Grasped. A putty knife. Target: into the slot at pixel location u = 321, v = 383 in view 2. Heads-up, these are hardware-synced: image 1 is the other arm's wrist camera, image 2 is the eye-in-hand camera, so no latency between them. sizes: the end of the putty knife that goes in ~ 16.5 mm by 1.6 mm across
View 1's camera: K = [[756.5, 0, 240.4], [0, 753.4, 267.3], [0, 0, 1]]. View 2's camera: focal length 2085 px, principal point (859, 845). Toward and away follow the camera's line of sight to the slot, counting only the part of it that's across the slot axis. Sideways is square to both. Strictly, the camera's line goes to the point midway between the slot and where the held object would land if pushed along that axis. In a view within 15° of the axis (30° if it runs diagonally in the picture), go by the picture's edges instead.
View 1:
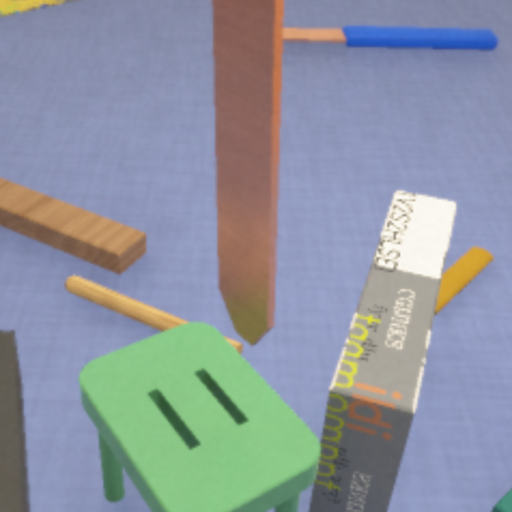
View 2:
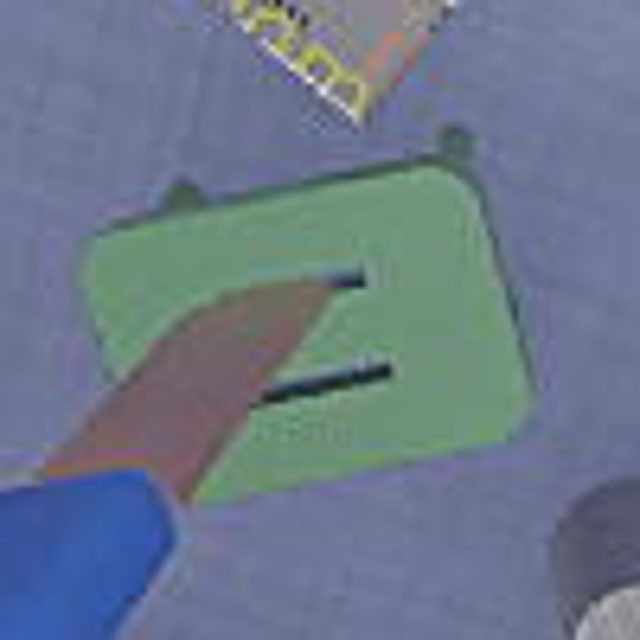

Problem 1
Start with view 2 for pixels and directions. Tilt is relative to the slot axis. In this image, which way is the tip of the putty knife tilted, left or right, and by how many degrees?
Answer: Right, 4 degrees
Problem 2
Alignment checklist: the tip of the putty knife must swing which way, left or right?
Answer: left
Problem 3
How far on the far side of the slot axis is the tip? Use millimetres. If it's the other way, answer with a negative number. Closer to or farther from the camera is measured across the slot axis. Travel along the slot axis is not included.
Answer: -13.1
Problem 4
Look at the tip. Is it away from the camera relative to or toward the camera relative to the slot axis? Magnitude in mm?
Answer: toward, 13.1 mm
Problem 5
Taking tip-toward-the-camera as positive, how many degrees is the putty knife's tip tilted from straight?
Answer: 3 degrees
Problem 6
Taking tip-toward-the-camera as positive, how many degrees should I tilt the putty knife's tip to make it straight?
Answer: -3 degrees
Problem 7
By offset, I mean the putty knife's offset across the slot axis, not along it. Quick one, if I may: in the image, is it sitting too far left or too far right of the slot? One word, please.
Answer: left
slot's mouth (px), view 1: (173, 417)
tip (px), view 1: (245, 338)
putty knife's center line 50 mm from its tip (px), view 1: (245, 99)
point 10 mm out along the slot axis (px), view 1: (172, 383)
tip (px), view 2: (274, 285)
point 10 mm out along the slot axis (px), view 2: (312, 408)
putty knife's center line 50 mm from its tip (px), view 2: (152, 434)
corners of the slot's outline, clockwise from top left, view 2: (247, 387), (389, 357), (395, 378), (254, 408)
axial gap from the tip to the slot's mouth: 15.4 mm
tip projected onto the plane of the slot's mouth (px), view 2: (291, 251)
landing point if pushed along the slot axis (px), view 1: (241, 391)
